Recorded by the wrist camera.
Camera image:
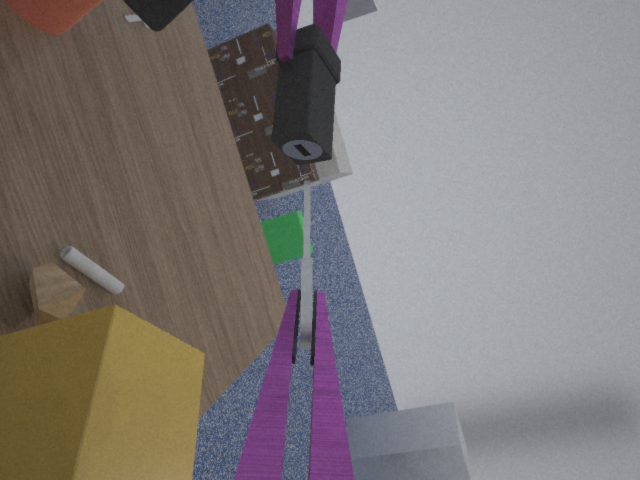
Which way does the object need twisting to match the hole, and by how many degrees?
Counterclockwise, 28°

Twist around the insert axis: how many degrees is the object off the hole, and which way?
28°, clockwise

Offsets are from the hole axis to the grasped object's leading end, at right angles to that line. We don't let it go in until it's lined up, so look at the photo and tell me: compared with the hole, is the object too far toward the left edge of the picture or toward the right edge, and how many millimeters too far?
Toward the right edge, 2 mm

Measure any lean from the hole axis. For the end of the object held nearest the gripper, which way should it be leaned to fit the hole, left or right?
left

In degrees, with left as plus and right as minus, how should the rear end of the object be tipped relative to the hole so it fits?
+3°

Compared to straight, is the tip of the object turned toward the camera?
No

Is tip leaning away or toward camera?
away

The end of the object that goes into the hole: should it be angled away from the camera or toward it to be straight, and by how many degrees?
Toward the camera, 8°

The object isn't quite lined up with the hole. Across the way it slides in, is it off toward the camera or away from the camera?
away

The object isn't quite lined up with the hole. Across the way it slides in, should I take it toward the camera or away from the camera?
toward
